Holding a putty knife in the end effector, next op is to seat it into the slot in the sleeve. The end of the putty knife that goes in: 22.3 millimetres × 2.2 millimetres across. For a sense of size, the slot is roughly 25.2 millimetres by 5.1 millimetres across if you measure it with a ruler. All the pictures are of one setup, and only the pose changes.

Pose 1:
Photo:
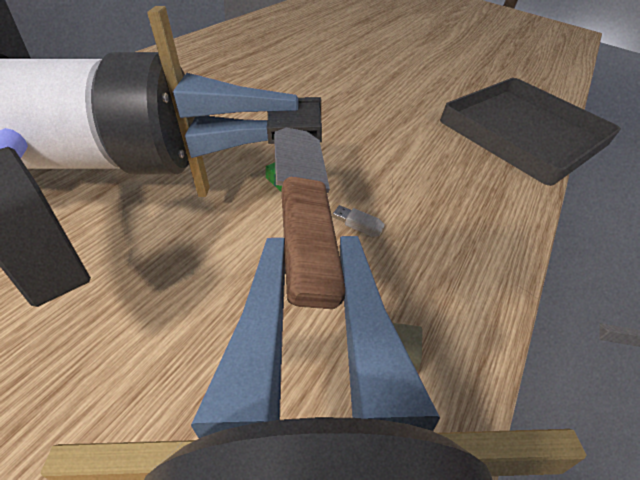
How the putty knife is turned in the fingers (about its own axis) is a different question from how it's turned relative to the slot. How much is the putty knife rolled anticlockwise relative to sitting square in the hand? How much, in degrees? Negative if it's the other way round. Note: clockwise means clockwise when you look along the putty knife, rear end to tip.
-15

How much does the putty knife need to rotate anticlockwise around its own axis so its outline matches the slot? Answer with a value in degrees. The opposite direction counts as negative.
15

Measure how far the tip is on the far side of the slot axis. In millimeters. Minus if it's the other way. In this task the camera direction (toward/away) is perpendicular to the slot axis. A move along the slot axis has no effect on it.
-10.2

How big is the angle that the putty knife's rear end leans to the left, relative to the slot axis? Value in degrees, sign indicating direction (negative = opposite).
-3

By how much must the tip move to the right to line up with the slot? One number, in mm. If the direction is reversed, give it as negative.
-0.8
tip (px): (296, 130)
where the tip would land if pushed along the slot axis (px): (295, 118)
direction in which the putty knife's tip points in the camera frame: [-0.11, -0.68, 0.73]

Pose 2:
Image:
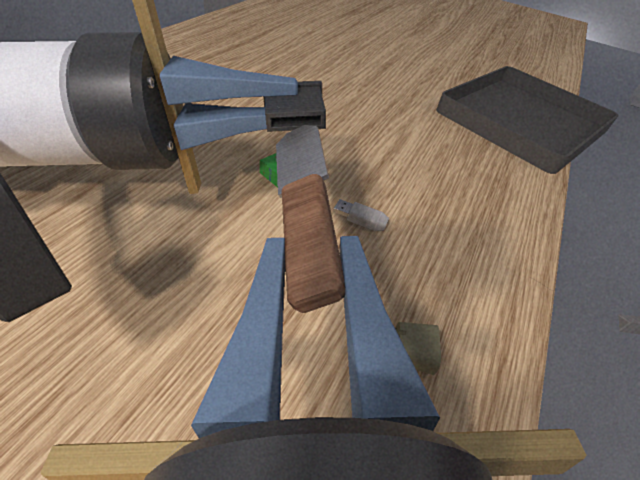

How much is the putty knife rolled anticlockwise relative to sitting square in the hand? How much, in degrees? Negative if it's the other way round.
23

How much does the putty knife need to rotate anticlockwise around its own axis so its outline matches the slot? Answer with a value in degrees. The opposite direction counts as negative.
-23

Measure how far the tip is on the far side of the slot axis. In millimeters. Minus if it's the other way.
3.7

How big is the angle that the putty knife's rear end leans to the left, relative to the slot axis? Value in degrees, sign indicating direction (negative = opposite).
0
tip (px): (296, 129)
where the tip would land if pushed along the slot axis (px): (296, 128)
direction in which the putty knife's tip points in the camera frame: [-0.10, -0.68, 0.72]

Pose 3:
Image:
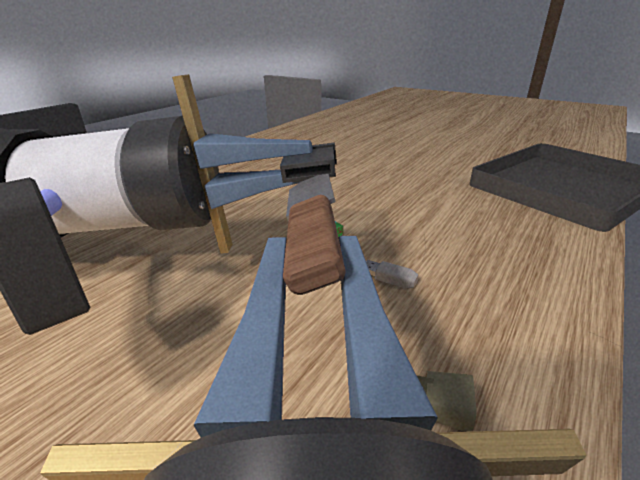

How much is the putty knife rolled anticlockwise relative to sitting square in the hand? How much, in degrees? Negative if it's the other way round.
21

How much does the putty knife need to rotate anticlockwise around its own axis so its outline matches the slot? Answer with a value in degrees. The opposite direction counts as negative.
-15

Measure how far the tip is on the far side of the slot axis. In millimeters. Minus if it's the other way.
3.6

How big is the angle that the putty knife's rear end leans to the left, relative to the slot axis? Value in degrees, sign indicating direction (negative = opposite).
-2

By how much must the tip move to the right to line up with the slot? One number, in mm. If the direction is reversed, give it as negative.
-1.2
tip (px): (309, 179)
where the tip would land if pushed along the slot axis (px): (309, 177)
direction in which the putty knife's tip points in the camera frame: [-0.04, -0.40, 0.91]

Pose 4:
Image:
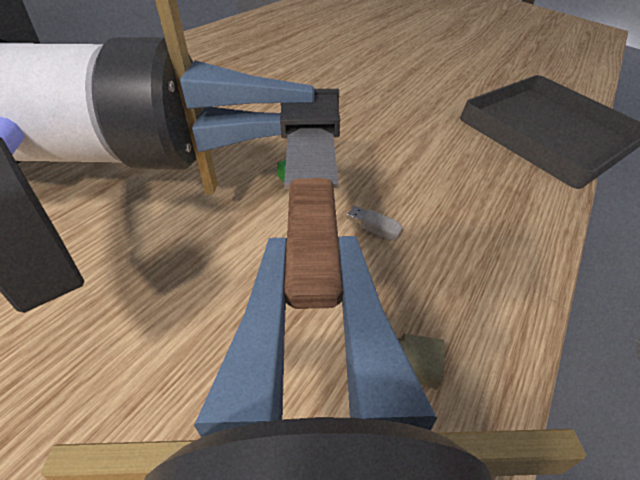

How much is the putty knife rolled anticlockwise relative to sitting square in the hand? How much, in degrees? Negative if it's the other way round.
0

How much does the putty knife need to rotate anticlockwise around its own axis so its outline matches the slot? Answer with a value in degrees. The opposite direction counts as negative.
0

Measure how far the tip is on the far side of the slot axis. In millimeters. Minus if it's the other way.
0.0

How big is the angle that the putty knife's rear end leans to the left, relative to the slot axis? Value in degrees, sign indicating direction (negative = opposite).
0

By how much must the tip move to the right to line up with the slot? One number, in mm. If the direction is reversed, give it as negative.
0.0
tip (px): (310, 129)
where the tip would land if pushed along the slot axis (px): (310, 129)
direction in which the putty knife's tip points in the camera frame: [-0.03, -0.69, 0.73]

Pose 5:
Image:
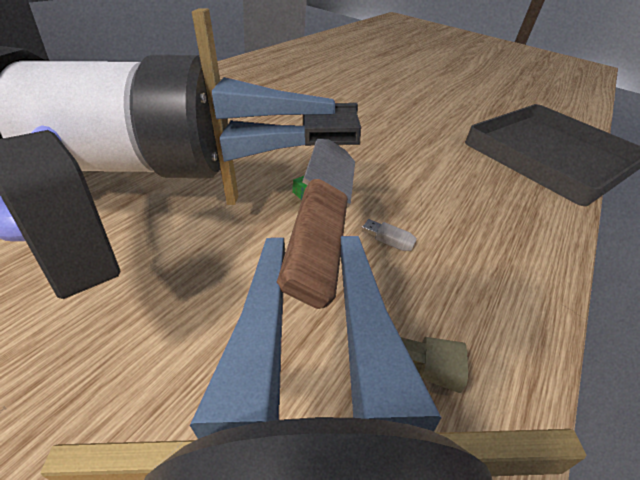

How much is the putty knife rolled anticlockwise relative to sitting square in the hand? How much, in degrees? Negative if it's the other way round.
-30

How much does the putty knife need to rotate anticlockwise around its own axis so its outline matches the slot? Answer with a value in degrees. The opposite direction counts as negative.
30

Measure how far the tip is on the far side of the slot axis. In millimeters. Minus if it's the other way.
1.5

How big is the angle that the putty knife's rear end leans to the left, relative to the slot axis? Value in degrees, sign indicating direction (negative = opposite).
8

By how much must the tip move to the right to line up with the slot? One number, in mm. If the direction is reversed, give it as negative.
-1.5
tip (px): (337, 145)
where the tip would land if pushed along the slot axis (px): (336, 139)
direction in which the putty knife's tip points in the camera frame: [0.12, -0.60, 0.79]

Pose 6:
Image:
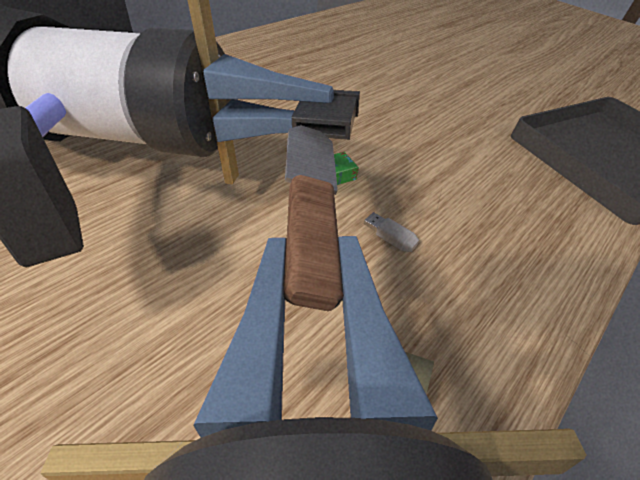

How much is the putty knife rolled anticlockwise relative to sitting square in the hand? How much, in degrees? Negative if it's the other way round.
-19

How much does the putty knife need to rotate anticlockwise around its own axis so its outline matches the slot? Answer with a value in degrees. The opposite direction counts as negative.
19

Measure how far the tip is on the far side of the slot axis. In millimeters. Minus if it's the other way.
1.8

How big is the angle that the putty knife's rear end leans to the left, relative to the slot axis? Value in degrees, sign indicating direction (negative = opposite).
-11

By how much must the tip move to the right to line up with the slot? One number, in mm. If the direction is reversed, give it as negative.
4.8
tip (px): (310, 129)
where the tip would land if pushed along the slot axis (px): (310, 128)
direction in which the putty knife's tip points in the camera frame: [-0.03, -0.69, 0.73]

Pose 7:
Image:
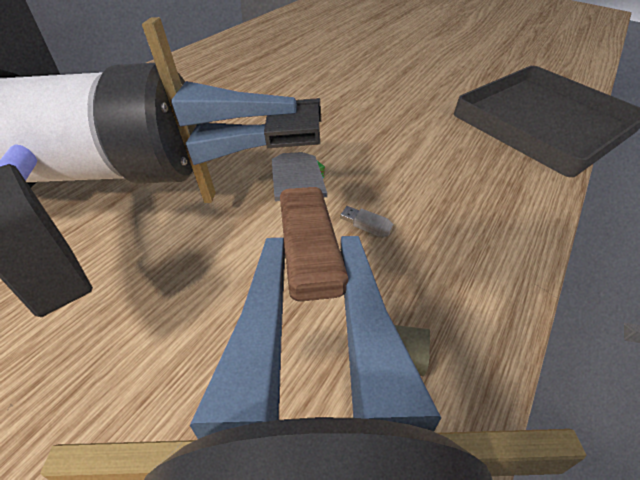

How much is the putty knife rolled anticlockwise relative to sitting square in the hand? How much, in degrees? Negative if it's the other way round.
0

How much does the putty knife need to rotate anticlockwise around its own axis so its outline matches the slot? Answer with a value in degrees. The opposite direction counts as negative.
4

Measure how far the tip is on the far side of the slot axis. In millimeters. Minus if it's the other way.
2.0

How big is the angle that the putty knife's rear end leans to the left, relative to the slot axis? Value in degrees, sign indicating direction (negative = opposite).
-5

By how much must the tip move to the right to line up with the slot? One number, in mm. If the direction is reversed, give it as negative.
-0.4
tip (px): (292, 153)
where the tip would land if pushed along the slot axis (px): (293, 142)
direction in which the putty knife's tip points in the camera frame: [-0.13, -0.56, 0.82]

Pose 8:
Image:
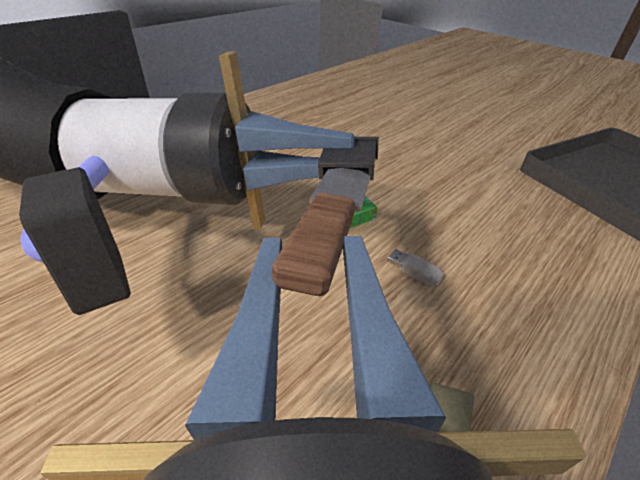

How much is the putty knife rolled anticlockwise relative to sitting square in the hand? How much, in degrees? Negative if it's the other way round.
-6

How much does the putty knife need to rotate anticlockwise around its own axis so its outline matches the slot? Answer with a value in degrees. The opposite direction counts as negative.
7

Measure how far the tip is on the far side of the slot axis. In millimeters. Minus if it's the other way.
-1.9

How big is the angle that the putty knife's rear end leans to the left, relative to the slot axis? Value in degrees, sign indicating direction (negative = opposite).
5

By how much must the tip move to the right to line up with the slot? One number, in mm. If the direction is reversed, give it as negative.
-2.6
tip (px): (351, 170)
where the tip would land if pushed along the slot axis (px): (351, 169)
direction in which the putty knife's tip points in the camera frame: [0.21, -0.46, 0.86]
